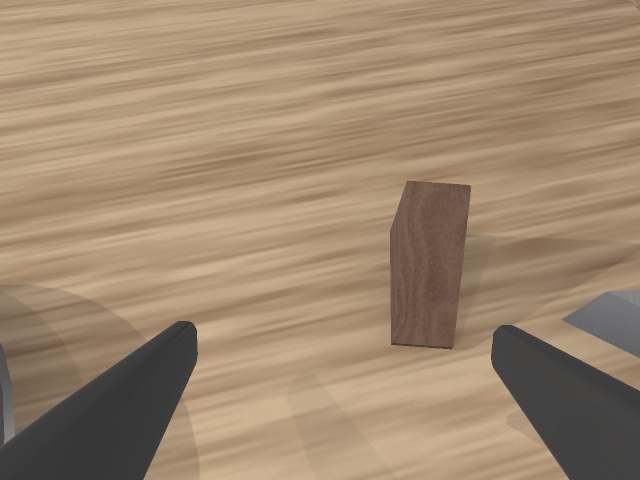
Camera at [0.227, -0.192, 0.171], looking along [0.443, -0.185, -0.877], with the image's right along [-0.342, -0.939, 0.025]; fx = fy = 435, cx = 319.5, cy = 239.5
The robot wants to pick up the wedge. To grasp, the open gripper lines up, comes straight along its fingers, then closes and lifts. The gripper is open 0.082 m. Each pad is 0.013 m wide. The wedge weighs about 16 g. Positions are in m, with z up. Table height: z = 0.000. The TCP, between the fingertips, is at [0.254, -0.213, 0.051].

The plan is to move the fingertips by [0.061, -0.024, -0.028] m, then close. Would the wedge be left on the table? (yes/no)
yes

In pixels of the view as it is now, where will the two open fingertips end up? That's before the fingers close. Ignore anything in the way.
[238, 202] and [439, 206]

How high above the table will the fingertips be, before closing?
0.023 m

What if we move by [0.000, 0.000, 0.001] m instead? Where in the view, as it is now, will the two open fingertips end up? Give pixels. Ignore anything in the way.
[196, 341] and [492, 345]

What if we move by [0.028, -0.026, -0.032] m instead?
[266, 273] and [480, 276]
